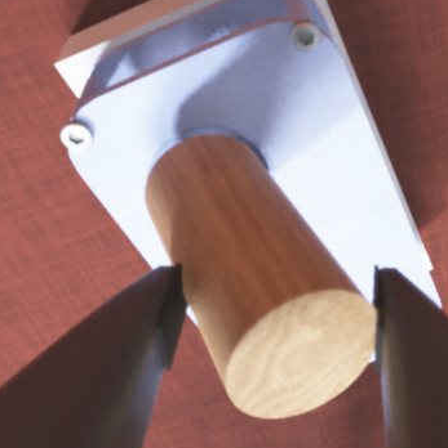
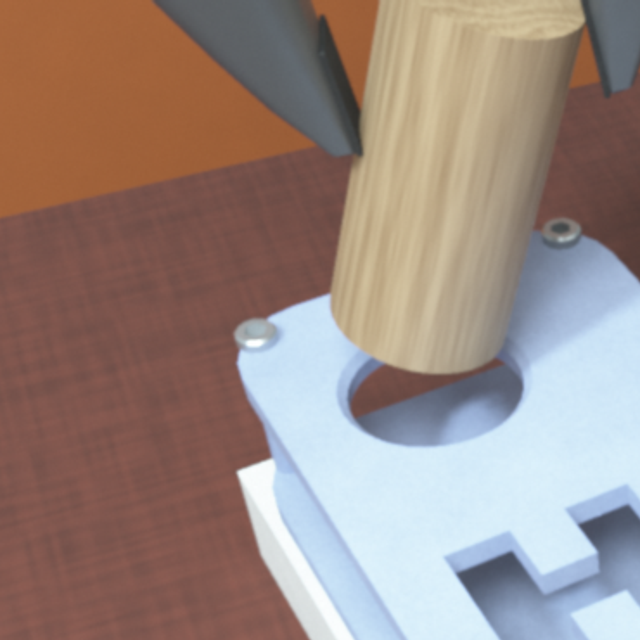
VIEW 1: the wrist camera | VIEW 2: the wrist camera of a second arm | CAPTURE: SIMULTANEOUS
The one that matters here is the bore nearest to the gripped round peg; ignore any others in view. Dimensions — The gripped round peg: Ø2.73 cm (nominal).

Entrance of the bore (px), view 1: (212, 182)
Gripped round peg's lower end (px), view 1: (205, 189)
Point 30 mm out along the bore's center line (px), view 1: (212, 259)
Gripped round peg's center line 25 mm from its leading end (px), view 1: (242, 250)
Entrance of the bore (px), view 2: (434, 382)
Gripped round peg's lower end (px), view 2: (418, 317)
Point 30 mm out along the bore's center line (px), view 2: (408, 222)
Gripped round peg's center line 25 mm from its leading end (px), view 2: (447, 180)
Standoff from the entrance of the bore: 9.7 mm
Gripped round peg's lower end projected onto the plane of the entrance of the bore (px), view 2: (426, 365)
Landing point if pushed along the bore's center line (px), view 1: (206, 167)
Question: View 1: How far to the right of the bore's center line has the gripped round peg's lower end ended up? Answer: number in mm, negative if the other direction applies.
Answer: -1.6
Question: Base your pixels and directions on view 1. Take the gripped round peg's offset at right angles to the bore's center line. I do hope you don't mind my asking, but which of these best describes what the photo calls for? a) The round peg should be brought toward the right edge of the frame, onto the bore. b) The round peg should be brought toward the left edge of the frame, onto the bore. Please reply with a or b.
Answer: a
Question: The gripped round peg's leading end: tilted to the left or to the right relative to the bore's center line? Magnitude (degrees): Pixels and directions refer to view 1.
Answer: 17° left
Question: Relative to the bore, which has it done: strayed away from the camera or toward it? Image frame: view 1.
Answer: toward
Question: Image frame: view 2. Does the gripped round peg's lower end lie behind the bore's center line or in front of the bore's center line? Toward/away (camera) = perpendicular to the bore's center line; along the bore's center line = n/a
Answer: Behind
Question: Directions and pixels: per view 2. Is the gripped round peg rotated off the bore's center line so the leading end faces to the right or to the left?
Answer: Left
